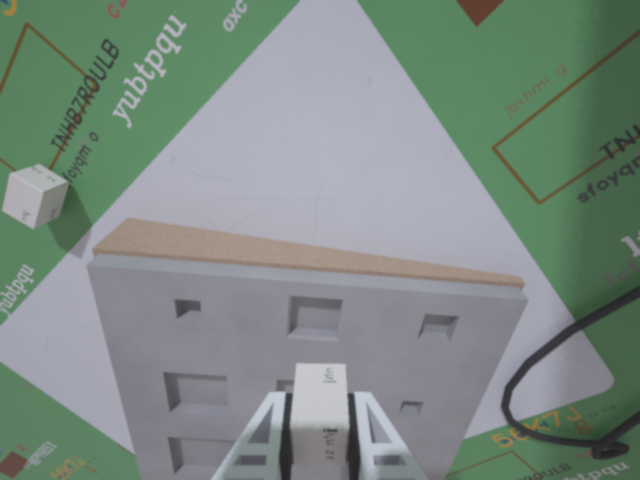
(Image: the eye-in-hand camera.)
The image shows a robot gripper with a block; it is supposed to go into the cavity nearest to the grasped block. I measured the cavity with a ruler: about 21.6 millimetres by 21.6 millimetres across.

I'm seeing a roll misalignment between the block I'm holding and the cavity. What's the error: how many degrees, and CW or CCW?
6° CCW
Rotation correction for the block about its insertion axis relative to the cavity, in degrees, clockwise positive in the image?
+6
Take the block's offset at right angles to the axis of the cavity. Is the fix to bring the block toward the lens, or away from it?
Away from the lens, 9 mm.
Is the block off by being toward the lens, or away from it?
Toward the lens, 9 mm.
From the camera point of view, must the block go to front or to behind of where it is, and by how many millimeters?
To behind, 9 mm
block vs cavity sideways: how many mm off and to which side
2 mm, right
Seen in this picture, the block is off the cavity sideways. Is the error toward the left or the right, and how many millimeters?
Toward the right, 2 mm
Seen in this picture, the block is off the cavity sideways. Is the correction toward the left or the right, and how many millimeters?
Toward the left, 2 mm
